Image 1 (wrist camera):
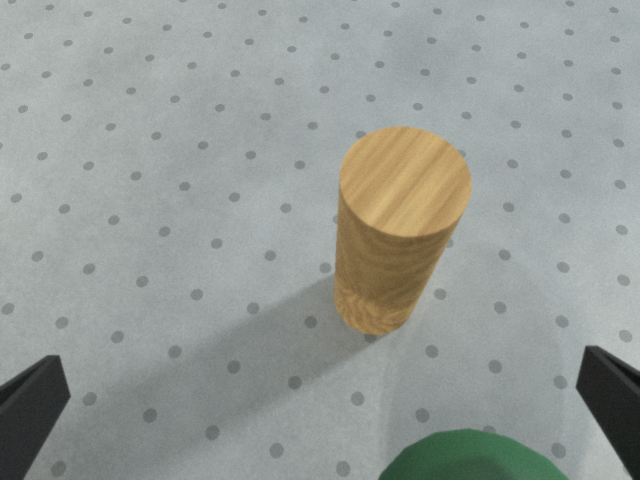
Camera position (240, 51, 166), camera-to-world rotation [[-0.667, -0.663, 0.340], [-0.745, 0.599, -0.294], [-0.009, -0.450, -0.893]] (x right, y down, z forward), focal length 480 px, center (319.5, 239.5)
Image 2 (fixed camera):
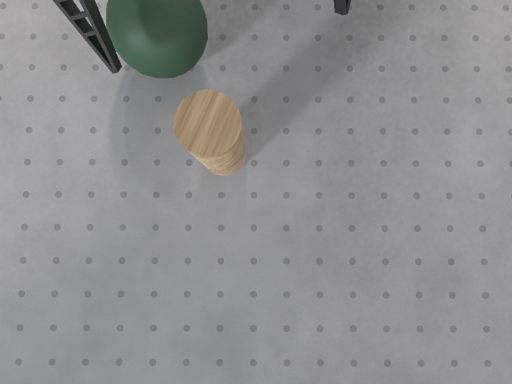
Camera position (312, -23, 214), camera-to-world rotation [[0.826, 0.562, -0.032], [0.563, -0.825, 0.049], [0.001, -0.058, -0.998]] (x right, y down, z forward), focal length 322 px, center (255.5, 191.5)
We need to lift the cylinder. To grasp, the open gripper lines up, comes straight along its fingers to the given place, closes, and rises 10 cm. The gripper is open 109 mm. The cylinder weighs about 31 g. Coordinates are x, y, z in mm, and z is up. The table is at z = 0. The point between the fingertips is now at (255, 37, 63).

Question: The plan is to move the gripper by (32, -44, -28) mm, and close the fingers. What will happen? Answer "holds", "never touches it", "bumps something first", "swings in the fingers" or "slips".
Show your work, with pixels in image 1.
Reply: Open fingertips: (185, 219) and (533, 212)
Their height above the table: 35 mm
Way in: clear.
The fingers overlap it by 41 mm from their tips.
Width at the pads: 29 mm
Once gripped, the pads press on it head-on.
Weight: about 31 g
Center of mass: (385, 250)
The pads can hold that.
Answer: holds
